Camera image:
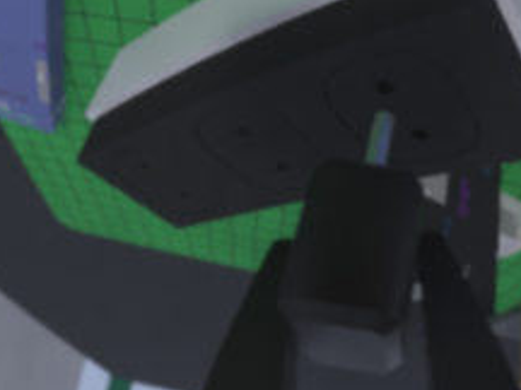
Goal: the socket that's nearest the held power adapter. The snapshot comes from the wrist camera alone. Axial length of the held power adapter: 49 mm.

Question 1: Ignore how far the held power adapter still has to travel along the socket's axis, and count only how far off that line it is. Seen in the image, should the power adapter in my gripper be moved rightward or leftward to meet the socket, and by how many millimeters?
Rightward, 2.8 mm
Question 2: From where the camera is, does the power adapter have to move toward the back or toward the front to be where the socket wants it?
back
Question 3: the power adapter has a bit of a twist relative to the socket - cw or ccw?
cw
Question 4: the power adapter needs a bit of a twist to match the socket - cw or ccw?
ccw
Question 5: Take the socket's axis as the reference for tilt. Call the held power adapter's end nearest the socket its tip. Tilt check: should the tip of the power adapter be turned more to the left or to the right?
left
